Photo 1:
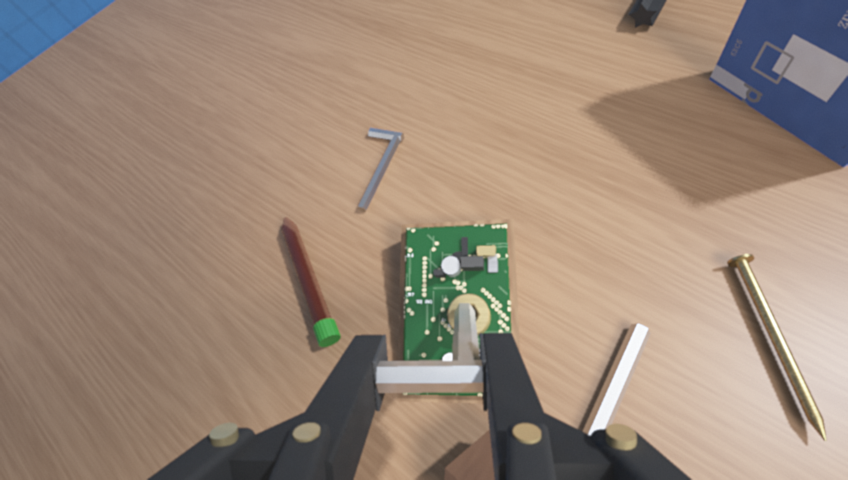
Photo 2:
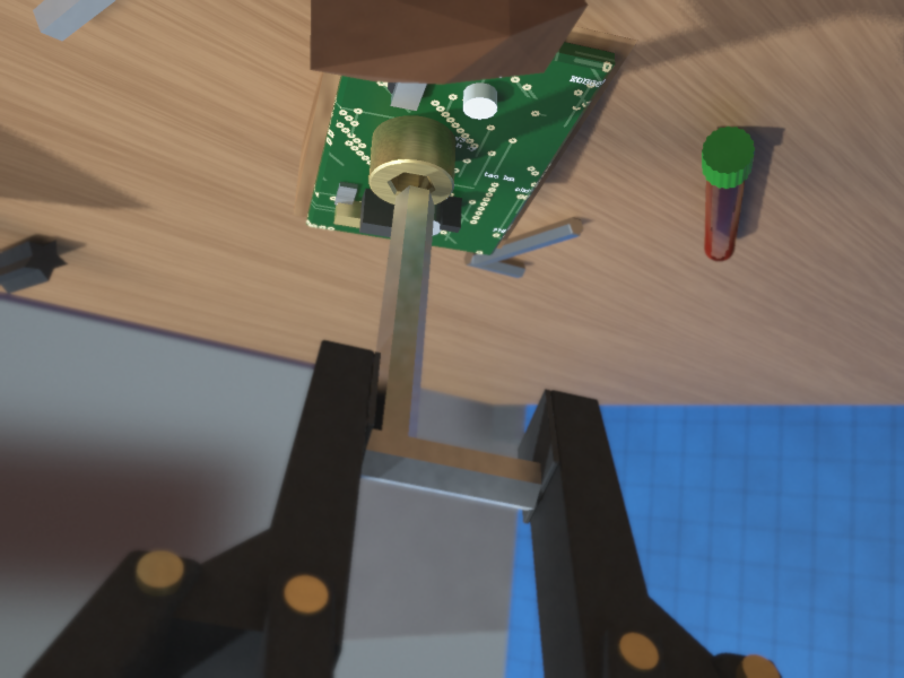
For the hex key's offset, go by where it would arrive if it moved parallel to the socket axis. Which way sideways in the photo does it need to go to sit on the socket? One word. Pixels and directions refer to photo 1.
right
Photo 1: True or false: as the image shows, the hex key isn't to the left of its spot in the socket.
False
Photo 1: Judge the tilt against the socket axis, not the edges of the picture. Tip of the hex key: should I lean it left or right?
Right.
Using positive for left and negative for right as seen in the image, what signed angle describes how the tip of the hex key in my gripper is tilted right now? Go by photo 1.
5°
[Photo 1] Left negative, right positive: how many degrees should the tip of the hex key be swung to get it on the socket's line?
5°
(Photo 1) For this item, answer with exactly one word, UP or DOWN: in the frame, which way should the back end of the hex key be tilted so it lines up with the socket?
UP
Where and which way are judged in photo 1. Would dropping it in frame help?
Yes
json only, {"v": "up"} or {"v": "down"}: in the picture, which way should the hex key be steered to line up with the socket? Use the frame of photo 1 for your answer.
{"v": "down"}
